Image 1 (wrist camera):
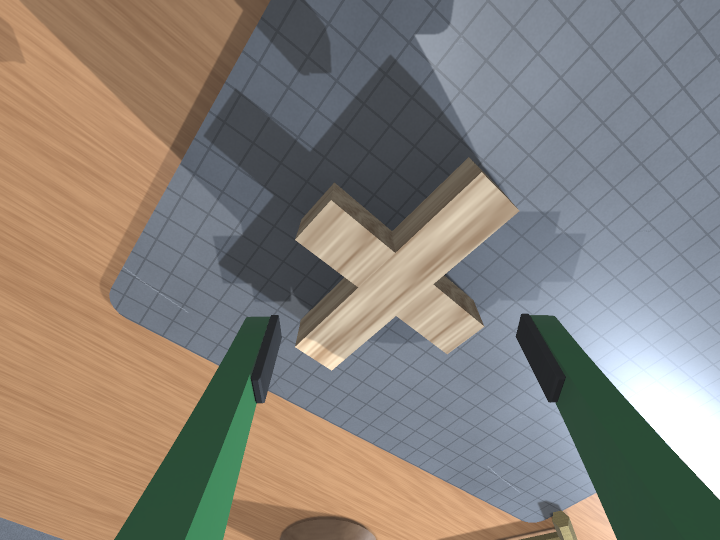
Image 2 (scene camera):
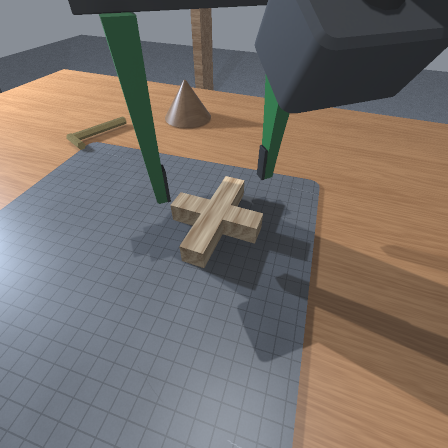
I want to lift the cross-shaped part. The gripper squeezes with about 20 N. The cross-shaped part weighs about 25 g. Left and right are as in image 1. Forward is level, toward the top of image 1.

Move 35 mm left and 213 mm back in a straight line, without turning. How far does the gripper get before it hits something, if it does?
All the way
